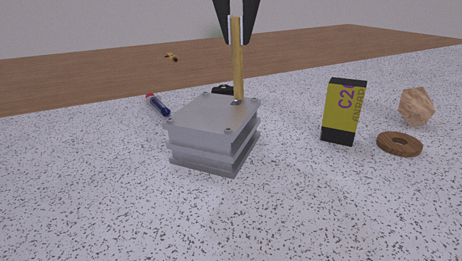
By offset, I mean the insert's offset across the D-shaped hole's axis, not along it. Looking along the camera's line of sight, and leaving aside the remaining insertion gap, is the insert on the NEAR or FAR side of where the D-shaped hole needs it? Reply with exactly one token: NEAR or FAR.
FAR
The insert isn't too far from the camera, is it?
Yes, it is.
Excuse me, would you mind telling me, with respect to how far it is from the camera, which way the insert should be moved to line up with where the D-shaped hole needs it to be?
Nearer the camera
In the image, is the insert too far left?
No
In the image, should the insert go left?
Yes
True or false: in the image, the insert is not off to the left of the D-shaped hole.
True
